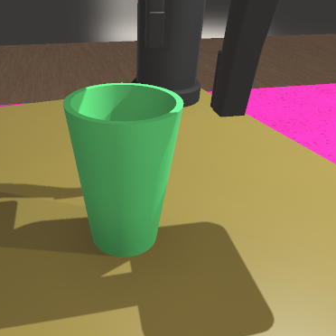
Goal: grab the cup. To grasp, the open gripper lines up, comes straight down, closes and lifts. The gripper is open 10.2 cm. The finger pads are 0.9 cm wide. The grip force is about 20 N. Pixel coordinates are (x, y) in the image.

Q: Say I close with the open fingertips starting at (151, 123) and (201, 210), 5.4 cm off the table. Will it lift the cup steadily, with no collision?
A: No
